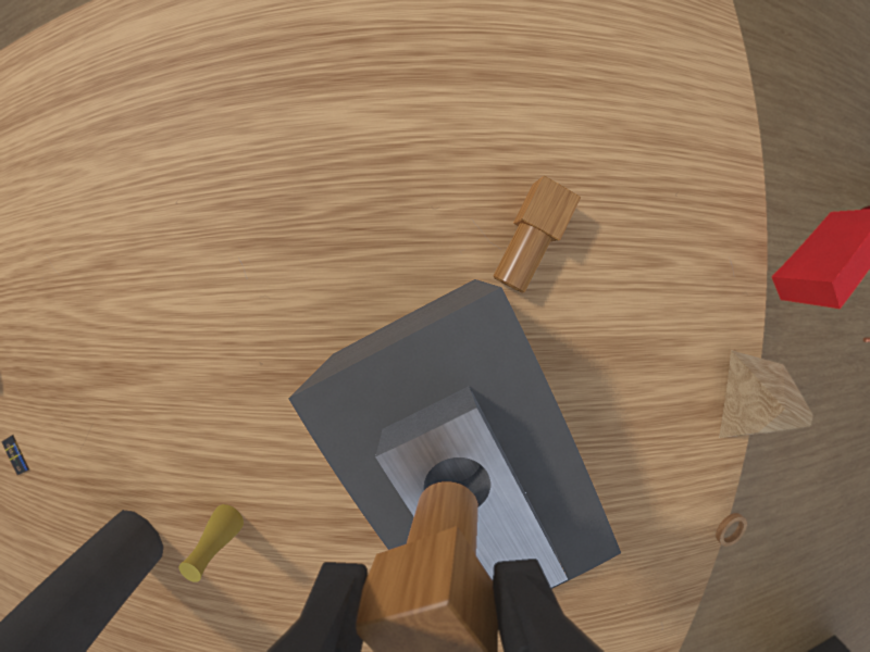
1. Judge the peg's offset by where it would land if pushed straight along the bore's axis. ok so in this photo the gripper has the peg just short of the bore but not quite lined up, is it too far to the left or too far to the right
too far to the left
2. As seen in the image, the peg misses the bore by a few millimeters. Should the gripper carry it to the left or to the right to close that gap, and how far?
To the right, 3 mm
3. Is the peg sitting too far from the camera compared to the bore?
Yes
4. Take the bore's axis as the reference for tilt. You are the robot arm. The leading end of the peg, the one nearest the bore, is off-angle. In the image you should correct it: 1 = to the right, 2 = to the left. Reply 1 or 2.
2
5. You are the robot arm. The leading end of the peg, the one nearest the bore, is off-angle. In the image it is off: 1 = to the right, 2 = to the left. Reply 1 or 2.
1
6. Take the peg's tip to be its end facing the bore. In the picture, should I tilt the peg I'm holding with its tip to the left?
Yes
